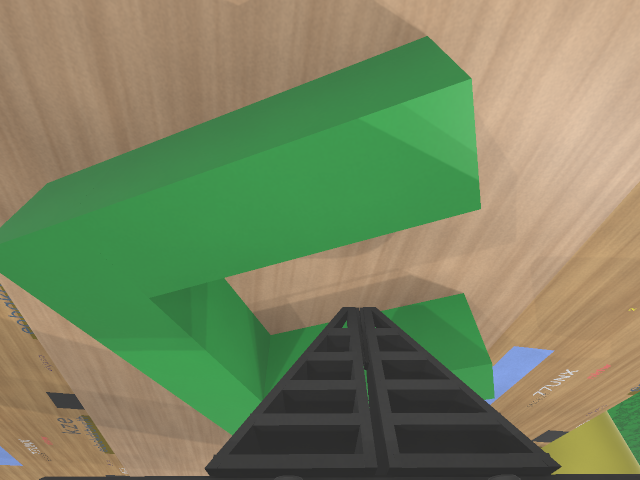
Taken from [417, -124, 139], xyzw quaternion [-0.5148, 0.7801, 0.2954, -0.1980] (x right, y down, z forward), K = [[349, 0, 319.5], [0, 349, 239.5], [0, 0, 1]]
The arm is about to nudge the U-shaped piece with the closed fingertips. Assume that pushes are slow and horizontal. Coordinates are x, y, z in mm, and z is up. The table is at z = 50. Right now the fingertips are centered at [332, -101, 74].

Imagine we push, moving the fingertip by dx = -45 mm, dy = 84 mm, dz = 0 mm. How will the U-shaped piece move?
It slides, and turns clockwise by about 20° (seen from above).
